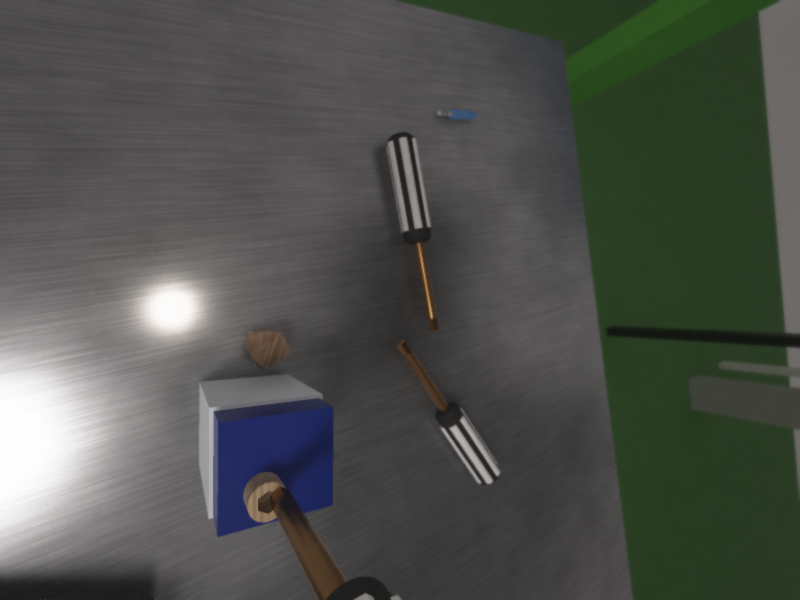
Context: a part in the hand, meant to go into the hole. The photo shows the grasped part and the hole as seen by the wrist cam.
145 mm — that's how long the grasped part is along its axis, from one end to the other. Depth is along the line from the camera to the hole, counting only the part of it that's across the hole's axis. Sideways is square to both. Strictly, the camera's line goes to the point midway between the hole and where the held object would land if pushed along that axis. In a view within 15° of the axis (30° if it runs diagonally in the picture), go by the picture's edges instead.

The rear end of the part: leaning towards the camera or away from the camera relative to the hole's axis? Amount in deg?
0.0°
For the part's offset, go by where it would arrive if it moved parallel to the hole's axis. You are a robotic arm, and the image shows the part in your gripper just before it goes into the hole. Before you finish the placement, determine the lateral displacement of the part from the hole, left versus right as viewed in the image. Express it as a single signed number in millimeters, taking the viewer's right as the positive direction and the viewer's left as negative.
+4.1 mm
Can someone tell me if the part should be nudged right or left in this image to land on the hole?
It should be nudged left.
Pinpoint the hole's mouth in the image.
[268, 502]
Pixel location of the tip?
[279, 496]
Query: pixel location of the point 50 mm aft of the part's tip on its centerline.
[322, 572]
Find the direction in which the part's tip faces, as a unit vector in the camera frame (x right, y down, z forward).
[-0.51, 0.01, 0.86]
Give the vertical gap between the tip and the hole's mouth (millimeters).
0.2 mm
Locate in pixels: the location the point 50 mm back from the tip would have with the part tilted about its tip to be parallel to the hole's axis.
[322, 572]
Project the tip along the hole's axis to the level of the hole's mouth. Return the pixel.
[279, 496]
